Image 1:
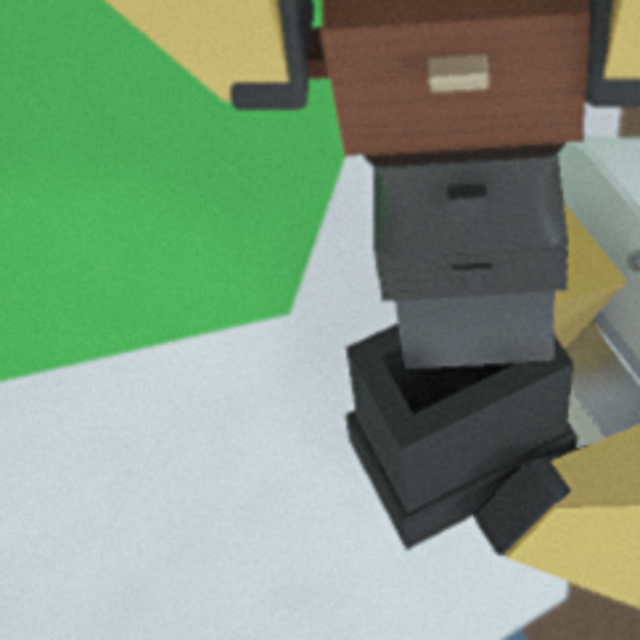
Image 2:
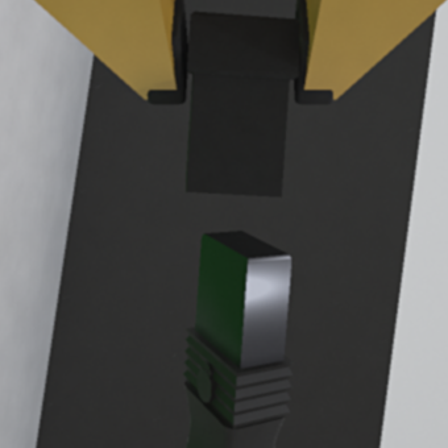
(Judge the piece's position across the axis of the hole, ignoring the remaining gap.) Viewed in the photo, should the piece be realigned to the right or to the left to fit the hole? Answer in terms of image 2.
Left

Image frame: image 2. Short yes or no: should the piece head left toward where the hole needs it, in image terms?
Yes

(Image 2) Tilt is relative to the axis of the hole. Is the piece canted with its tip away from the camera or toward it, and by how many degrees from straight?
Tip toward the camera, 2°
